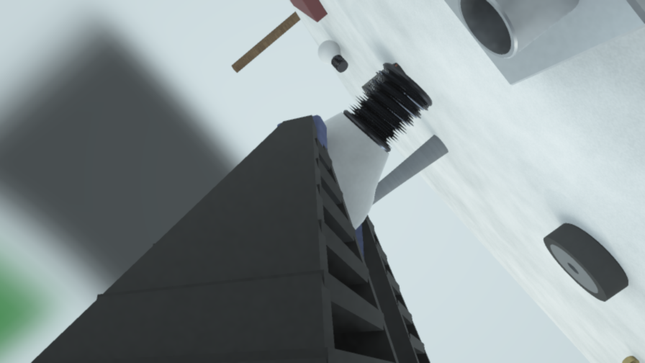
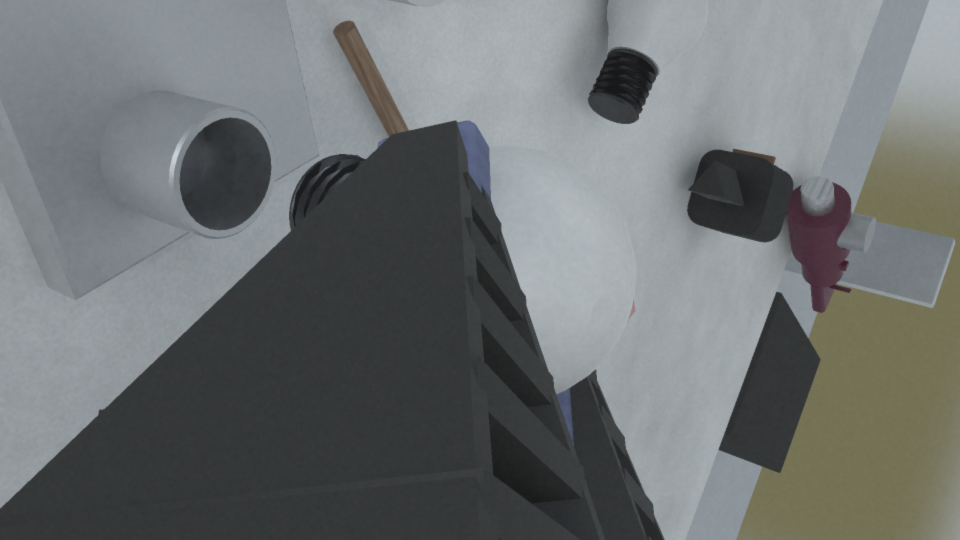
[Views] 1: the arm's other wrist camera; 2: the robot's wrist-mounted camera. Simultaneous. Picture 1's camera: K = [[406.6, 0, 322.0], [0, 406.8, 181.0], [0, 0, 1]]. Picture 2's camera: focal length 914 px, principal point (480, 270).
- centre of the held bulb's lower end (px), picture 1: (409, 82)
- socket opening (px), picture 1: (484, 24)
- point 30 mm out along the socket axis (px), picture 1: (370, 115)
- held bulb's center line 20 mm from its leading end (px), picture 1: (347, 153)
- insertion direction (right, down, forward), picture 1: [0.78, -0.61, -0.10]
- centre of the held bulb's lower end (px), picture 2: (335, 208)
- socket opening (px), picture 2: (227, 174)
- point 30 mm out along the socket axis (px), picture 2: (399, 226)
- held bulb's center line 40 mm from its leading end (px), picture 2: (583, 304)
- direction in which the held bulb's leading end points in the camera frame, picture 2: [-0.68, -0.27, 0.69]
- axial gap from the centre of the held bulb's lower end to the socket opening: 19.4 mm
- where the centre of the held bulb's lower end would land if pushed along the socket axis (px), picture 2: (230, 176)
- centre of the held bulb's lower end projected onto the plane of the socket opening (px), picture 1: (484, 22)
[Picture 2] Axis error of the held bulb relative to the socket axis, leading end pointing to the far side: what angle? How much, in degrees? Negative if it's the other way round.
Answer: 11
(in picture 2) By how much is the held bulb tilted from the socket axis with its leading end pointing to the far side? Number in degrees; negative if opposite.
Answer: 11
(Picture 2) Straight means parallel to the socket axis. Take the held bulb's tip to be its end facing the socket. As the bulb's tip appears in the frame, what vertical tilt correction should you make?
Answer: Tip tilted down
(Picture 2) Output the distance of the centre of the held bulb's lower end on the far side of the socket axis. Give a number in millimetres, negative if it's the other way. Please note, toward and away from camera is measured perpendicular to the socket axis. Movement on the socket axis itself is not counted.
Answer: 0.5
